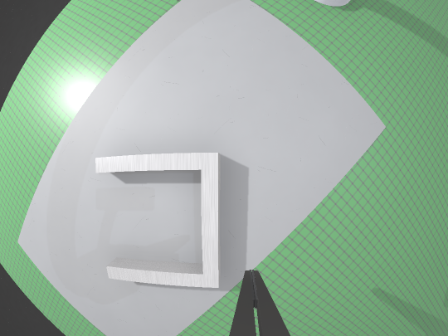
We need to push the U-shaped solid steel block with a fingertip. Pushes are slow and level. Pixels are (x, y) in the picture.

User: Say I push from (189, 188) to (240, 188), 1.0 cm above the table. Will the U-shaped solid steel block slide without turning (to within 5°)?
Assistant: No.
